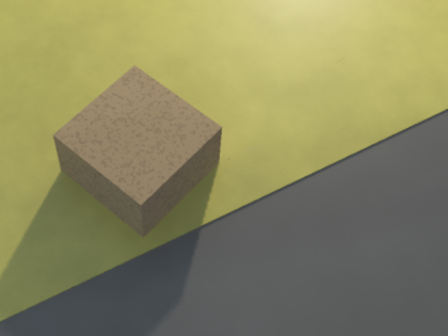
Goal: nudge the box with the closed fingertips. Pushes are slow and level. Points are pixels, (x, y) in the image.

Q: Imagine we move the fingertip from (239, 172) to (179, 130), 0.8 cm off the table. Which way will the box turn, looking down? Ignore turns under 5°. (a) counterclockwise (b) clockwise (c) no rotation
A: a
